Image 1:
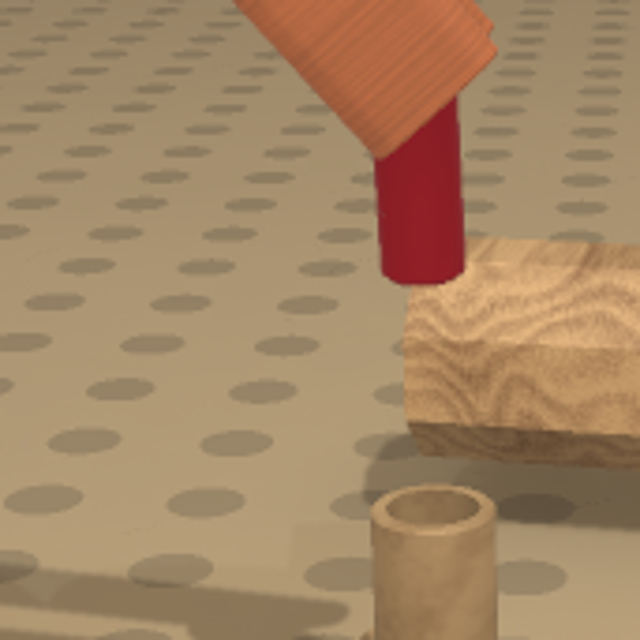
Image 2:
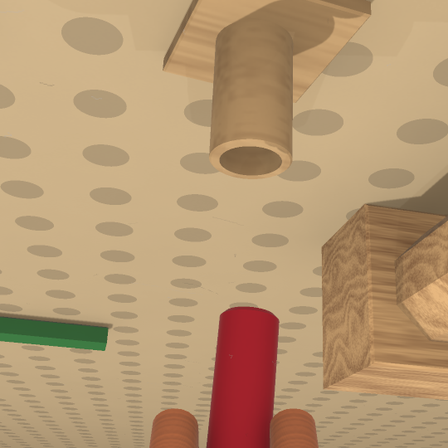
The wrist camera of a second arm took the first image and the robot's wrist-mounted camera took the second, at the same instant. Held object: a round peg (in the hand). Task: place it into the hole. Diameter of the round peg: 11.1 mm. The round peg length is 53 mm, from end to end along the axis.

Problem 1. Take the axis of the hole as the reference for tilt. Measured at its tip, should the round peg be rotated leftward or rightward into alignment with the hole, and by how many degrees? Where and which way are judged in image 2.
Leftward, 3°
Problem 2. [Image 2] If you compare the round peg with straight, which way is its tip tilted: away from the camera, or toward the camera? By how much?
Away from the camera, 2 degrees
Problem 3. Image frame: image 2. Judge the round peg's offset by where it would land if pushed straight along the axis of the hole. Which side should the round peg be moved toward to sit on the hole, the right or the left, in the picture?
left
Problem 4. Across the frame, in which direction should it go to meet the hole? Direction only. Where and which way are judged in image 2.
left
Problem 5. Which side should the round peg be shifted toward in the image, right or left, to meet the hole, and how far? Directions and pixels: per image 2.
Left, 0.8 mm
